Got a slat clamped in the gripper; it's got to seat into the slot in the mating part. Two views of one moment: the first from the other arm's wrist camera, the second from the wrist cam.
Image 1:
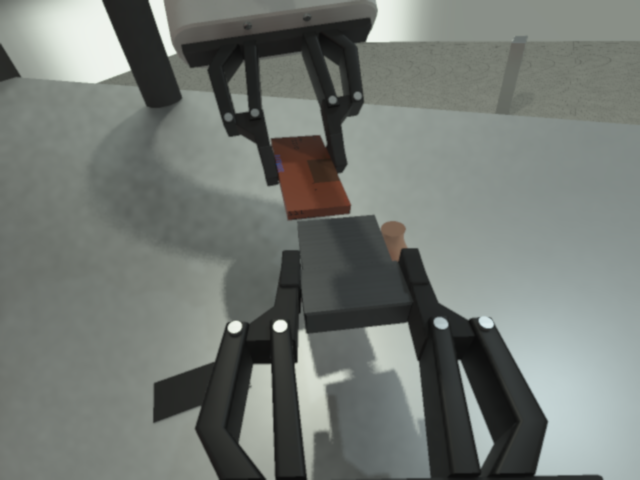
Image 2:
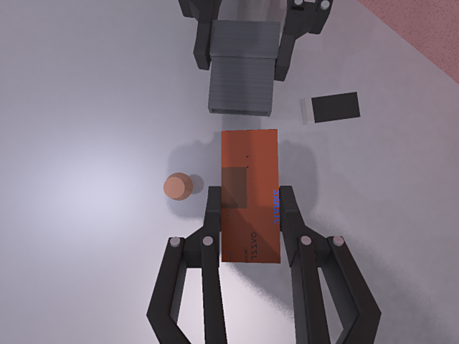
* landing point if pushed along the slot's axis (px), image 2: (250, 112)
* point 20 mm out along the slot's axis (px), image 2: (237, 144)

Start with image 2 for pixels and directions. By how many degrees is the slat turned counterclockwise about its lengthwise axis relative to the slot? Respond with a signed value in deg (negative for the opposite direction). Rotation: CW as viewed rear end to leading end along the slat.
2.5

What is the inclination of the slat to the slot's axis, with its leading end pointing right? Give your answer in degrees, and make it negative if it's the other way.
-4.9
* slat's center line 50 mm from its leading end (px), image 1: (302, 161)

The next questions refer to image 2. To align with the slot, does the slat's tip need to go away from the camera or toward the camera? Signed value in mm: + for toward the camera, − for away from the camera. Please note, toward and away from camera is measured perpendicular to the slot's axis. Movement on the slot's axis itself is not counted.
0

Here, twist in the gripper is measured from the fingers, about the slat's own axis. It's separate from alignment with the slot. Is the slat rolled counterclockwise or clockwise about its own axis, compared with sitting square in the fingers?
counterclockwise
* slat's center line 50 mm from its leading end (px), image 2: (250, 214)
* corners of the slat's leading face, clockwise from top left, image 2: (221, 130), (277, 128), (276, 131), (222, 133)
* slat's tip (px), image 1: (319, 213)
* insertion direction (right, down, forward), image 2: [0.08, -0.99, 0.07]

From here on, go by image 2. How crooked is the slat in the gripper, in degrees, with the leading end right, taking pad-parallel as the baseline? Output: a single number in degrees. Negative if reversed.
0.0
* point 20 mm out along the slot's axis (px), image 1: (329, 201)

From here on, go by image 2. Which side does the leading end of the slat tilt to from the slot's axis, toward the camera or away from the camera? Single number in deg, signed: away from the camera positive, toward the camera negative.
1.2
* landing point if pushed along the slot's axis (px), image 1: (322, 227)
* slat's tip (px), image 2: (249, 131)
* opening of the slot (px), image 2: (239, 112)
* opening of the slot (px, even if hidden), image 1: (335, 226)
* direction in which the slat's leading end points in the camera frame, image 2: [0.00, -0.99, 0.10]
